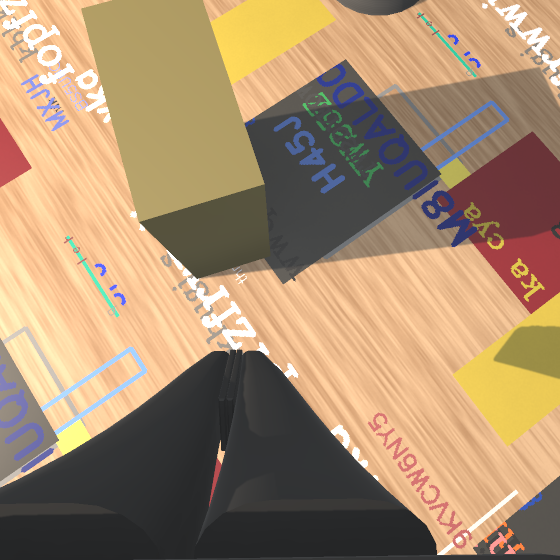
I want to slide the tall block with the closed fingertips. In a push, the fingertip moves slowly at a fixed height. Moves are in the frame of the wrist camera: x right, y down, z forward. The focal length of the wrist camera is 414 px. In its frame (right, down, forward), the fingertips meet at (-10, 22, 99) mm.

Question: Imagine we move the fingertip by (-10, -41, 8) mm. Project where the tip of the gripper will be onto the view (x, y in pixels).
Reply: (200, 203)

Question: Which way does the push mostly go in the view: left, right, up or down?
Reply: up

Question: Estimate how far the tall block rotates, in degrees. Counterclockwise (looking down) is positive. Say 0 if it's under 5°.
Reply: 0

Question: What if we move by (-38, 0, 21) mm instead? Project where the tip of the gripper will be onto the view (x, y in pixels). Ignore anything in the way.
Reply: (114, 355)

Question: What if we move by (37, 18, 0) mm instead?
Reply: (394, 448)

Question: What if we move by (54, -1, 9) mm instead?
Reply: (447, 358)
